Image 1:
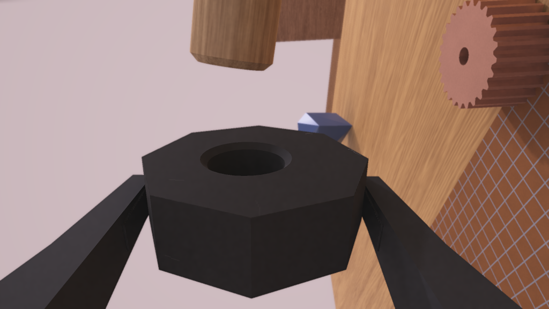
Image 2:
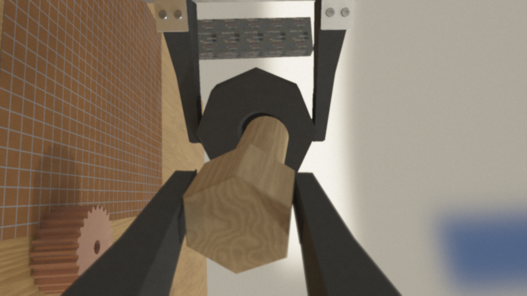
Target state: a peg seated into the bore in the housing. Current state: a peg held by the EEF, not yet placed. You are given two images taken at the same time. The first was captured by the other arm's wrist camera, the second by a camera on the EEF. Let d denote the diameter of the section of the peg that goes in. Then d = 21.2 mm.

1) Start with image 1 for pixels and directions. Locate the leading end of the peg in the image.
(231, 65)

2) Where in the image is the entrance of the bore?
(246, 156)

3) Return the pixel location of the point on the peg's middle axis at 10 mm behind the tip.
(235, 25)

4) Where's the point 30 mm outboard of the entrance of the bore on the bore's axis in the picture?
(245, 56)

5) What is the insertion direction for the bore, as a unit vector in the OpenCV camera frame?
[-0.02, 0.94, 0.35]

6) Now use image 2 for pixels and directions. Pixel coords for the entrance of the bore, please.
(261, 133)

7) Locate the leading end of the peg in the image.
(267, 135)

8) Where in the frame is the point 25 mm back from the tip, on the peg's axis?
(259, 157)

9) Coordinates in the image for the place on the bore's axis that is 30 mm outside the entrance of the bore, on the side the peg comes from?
(260, 152)

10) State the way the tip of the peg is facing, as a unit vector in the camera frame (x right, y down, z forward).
[0.13, -0.40, 0.91]

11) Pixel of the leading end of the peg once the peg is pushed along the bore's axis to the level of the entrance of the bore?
(266, 120)

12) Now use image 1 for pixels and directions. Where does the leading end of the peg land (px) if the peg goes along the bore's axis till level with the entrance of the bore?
(233, 167)

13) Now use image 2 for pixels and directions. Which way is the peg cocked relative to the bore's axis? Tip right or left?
Right

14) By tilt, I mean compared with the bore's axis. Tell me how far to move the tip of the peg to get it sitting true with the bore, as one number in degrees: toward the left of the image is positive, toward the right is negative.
7°

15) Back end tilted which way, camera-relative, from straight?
Away from the camera.

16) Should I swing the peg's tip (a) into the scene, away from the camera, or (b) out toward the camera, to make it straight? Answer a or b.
a

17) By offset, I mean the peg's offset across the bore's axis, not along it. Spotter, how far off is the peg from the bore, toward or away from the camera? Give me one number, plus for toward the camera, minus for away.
+8.2 mm
